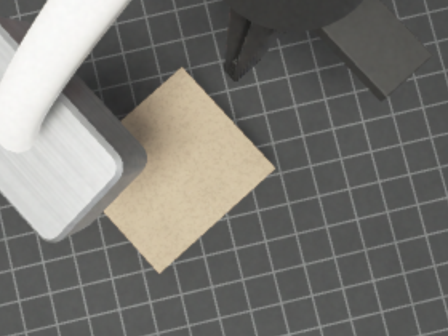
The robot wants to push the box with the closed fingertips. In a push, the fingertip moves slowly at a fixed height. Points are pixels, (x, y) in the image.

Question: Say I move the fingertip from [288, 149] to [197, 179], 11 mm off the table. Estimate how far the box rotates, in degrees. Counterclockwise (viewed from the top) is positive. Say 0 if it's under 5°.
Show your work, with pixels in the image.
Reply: In the image, it goes mostly left.
The center of mass is at [170, 173].
The push's line passes below the center of mass.
Pushing left, below the center of mass, turns it clockwise.
Answer: -10
